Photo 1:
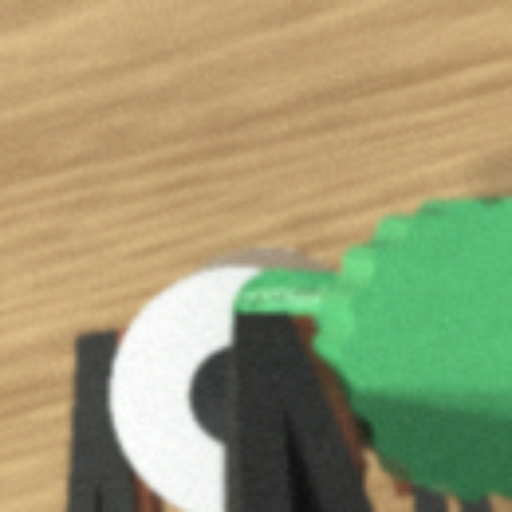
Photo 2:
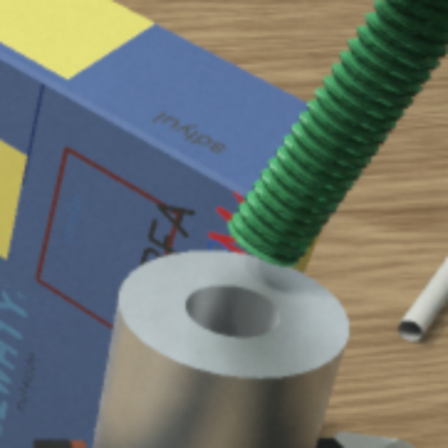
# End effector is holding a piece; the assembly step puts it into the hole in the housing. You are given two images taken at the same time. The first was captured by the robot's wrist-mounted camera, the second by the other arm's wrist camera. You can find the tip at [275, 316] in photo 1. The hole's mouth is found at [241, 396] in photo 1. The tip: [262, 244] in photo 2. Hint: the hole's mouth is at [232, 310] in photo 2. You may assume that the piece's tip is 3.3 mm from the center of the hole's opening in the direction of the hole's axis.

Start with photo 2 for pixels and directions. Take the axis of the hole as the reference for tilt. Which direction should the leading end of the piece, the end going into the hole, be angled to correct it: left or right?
right
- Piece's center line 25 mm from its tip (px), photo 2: [421, 13]
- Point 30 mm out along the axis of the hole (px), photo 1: [209, 444]
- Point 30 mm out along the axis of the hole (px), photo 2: [303, 5]

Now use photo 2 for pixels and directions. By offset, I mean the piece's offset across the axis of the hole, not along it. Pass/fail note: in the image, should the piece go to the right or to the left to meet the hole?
To the left

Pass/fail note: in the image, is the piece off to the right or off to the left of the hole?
Off to the right
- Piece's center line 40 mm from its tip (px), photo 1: [466, 345]
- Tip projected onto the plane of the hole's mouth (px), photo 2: [255, 273]

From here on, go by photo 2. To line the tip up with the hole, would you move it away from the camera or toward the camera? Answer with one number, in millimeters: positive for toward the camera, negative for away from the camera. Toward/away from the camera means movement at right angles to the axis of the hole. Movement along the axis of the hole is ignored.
7

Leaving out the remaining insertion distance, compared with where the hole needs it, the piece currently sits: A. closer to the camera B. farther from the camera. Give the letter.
B
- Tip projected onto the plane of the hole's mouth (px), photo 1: [278, 313]

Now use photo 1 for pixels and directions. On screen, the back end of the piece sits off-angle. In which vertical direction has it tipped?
Up

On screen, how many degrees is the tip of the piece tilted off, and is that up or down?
2.1°, down

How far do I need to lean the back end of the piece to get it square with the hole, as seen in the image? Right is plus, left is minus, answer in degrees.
-20.8°

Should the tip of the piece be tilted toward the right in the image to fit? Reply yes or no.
yes
